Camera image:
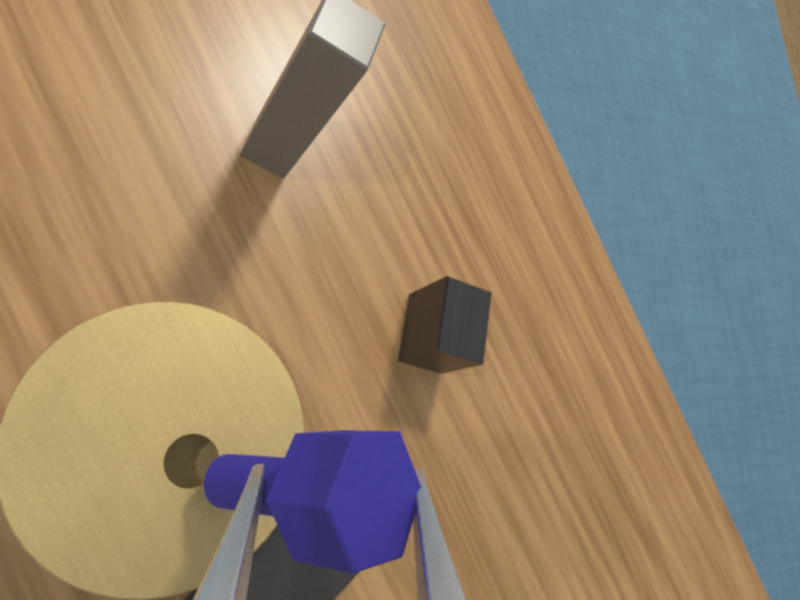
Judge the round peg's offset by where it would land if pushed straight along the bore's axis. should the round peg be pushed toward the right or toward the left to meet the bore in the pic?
toward the left
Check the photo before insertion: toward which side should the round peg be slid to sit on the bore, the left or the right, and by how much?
The left, 7.3 mm
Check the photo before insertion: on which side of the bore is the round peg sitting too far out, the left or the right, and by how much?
The right, 7.3 mm
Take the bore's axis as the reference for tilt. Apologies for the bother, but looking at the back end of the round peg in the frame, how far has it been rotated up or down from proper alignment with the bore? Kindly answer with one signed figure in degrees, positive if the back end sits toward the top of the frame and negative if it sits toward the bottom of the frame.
-2°
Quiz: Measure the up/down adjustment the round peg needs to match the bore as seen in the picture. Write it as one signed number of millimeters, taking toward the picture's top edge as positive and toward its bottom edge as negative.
+4.5 mm
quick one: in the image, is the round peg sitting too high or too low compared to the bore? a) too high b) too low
b
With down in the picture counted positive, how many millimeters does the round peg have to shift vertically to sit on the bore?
-4.5 mm
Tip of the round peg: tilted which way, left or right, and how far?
23° to the left
